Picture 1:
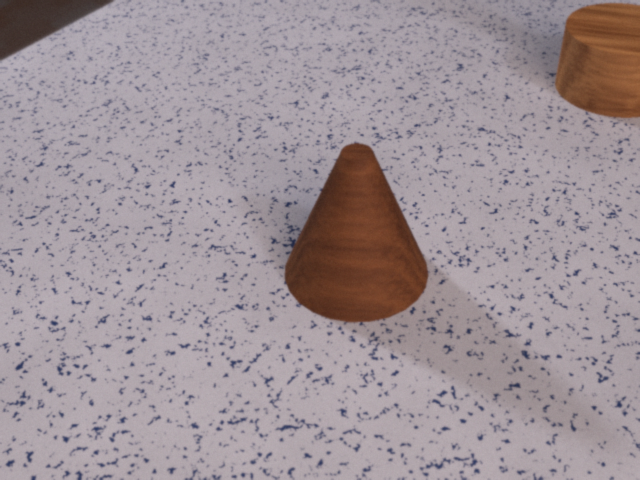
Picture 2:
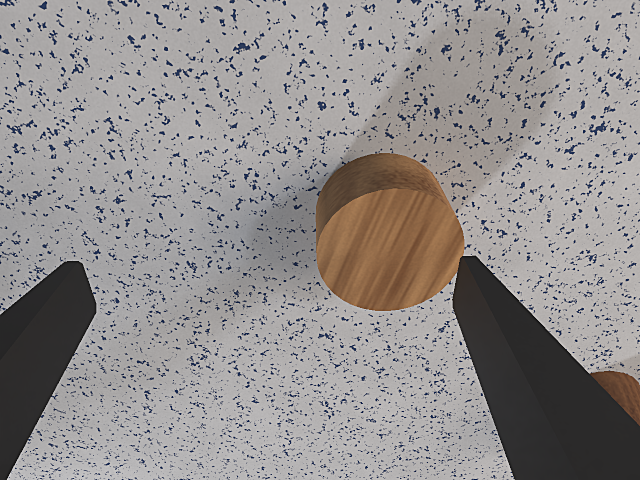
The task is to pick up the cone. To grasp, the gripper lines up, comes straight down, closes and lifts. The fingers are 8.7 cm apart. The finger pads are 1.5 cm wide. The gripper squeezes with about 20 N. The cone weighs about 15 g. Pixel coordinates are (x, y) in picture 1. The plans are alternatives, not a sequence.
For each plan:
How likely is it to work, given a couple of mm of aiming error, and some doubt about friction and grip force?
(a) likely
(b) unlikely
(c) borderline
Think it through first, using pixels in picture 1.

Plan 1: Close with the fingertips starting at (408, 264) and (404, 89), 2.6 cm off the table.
Way in: clear.
The fingers overlap it by 1.1 cm from their tips.
They only catch its edge, so the first finger pushes it aside.
Answer: b

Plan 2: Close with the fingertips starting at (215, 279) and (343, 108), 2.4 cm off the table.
Way in: clear.
Between the pads: nothing. They close 0.3 cm to the side of it.
Answer: b
